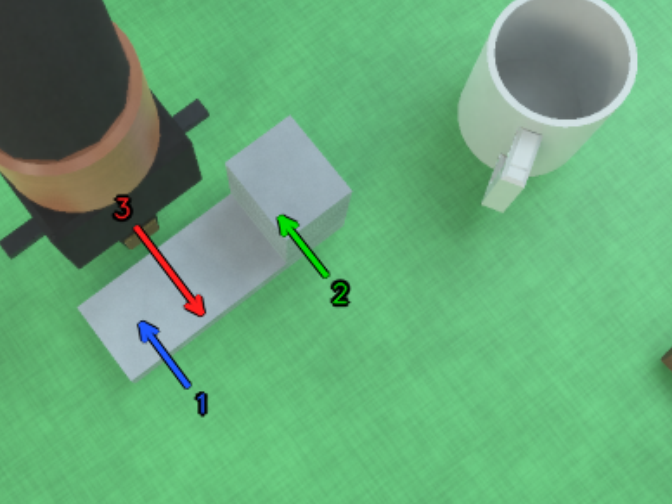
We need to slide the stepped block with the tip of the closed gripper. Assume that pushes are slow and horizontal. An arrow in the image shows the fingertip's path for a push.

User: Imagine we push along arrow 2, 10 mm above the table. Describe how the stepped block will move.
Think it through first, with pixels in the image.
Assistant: The push goes from (325, 275) to (281, 218).
In the image, it goes mostly up.
The center of mass is at (250, 229). Projected to the push's height, it's at (251, 235).
The push's line passes right of the center of mass.
Pushing up, right of the center of mass, turns it counterclockwise.
Answer: It slides, and turns counterclockwise by about 15° (seen from above).
